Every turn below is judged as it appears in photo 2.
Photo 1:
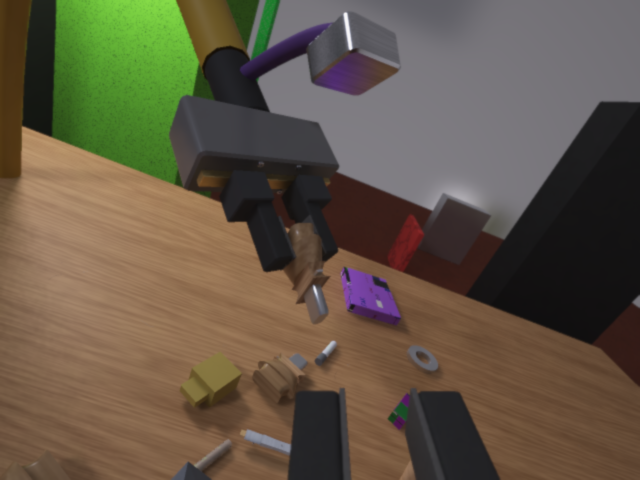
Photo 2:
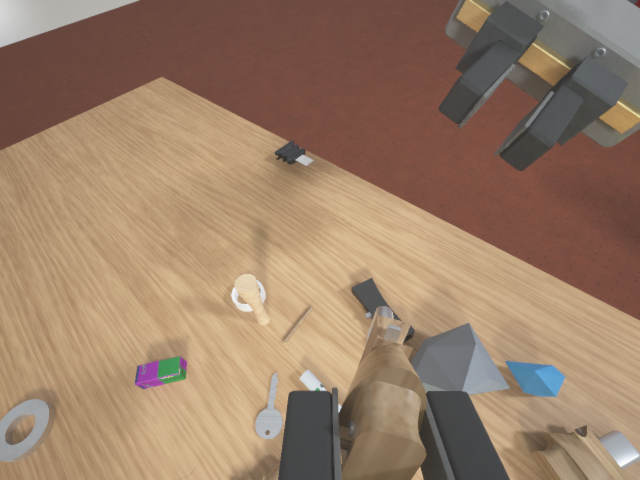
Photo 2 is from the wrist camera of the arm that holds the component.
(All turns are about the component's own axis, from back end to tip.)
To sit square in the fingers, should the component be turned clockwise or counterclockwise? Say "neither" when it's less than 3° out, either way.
Counterclockwise
